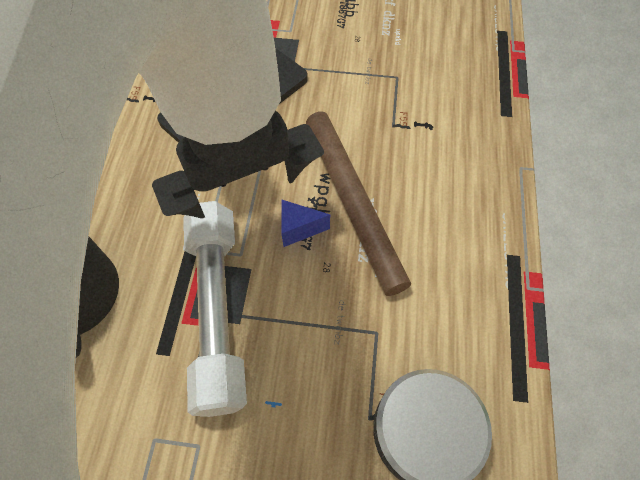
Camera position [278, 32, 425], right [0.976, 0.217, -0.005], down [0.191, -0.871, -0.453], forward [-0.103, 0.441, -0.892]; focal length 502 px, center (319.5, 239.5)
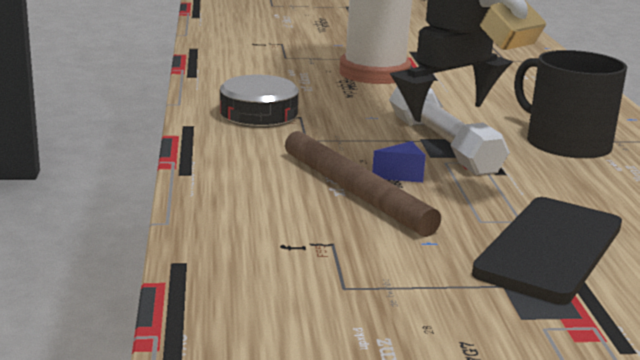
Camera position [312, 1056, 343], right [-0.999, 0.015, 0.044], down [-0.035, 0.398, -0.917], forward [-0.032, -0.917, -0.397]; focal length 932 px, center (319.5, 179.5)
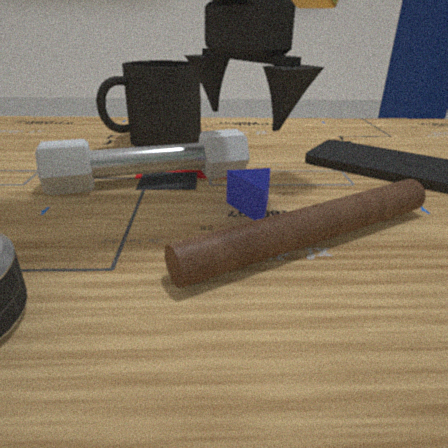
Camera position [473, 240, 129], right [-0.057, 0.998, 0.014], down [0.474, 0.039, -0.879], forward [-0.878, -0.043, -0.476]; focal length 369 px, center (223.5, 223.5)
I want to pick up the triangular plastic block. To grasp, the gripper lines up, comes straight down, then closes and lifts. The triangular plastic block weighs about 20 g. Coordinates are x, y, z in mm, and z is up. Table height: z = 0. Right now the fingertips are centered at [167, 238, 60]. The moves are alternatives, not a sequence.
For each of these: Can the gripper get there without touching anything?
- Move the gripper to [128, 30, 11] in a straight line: No.
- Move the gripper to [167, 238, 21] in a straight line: No.
